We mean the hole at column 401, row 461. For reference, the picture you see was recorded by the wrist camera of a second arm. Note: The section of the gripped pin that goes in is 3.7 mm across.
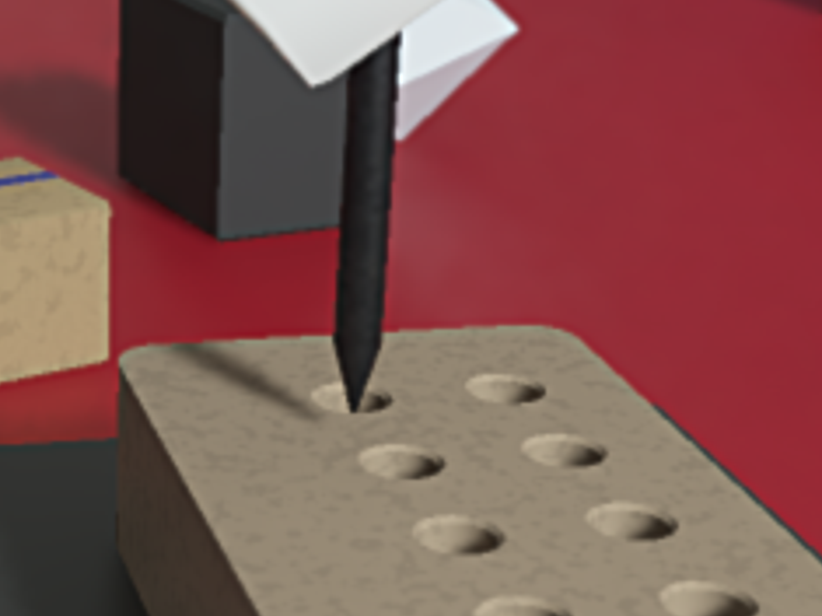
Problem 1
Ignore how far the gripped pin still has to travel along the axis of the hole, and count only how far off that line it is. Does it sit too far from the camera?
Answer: Yes.
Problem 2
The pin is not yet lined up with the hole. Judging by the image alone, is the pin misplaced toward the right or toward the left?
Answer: Toward the left
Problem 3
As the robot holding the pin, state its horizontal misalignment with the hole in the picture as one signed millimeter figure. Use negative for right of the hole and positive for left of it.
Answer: +3.9 mm
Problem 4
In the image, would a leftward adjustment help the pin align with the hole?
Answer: No
